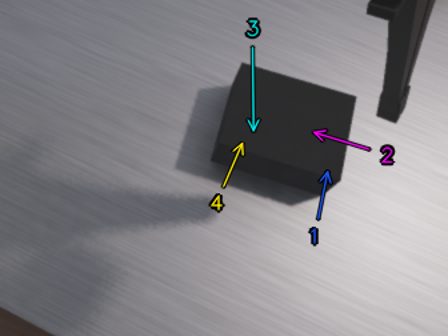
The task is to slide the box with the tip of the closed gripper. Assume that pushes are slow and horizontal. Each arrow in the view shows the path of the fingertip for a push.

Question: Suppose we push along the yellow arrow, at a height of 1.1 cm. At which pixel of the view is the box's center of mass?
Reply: [281, 129]

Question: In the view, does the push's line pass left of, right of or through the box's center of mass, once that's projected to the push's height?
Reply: Left of it

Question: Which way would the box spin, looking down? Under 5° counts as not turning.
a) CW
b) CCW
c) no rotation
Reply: a
